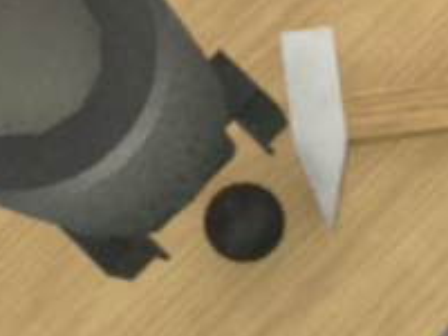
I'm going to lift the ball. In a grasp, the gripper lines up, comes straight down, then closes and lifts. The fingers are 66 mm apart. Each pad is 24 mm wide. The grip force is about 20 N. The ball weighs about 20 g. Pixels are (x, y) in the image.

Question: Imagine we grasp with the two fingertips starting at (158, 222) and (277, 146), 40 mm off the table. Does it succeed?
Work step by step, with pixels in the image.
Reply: Way in: clear.
Between the pads: nothing. They close 2 mm short of it.
Answer: No
